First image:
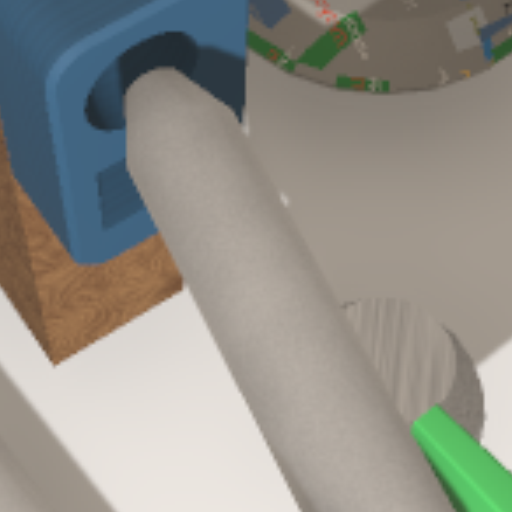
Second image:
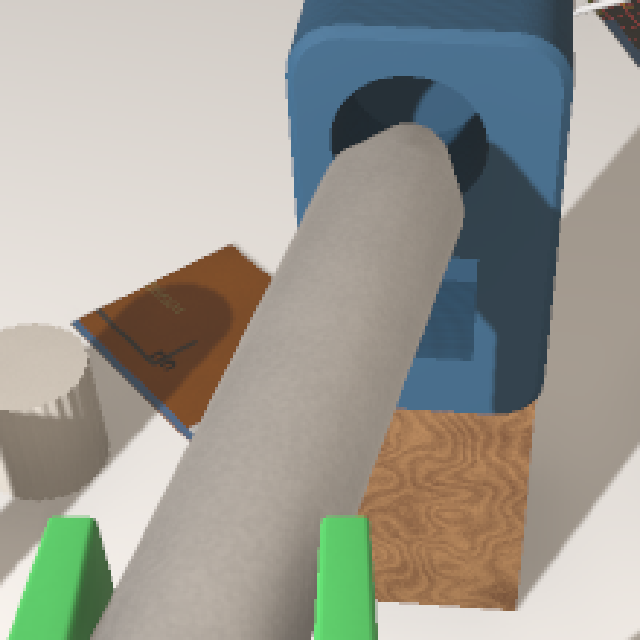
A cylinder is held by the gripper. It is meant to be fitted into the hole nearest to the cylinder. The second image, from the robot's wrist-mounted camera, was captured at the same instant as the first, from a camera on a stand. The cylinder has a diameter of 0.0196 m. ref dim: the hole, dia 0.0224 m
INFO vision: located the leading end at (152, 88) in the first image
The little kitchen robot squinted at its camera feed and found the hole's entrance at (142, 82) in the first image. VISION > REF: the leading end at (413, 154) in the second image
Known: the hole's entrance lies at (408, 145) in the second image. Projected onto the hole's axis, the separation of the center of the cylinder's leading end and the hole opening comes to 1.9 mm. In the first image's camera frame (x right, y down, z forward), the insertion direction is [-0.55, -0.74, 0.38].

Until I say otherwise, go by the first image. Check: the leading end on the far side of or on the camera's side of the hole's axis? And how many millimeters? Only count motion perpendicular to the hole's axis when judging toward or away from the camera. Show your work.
The first image: leading end at (152, 88), hole at (142, 82)
The second image: leading end at (413, 154), hole at (408, 145)
Let g be the gap along the axis, d the offset away from the first image's camera, and s the offset to the right in the first image
s ≈ 0.8 mm
In the first image it looks 1.8 mm out along the axis: 0.87 g + 0.5 d = 1.8
In the second image it looks 0.9 mm across the axis (right is positive): 0.44 d + 0.9 s = 0.9
Solving: g = 1.8 mm, d = 0.4 mm
Answer: 0.4 mm to the far side
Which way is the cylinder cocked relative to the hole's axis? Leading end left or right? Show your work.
Leading end at (152, 88)
50 mm back along its center line: (285, 337)
If it were straight, that would be at (330, 314)
The difference has a component of 50.3 px left
At about 6.58 px/mm, that's 50.3 / 6.58 = 7.6 mm
Its back end leans asin(7.6 / 50) = 9° that way, so its leading end points right
Answer: Right
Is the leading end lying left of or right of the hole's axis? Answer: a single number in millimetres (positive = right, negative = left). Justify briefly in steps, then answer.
Leading end at (152, 88), hole at (142, 82)
Gap along the axis ≈ 1.9 mm
Pushed straight in, it lands at (146, 80)
Its miss has a component of 4.7 px right
Scale that way ≈ 6.04 px/mm
Offset = 4.7 / 6.04 = 0.8 mm
Answer: 0.8
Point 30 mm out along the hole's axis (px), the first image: (244, 212)
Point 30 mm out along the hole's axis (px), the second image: (388, 282)
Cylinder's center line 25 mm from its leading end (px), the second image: (365, 264)
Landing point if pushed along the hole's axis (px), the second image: (414, 146)
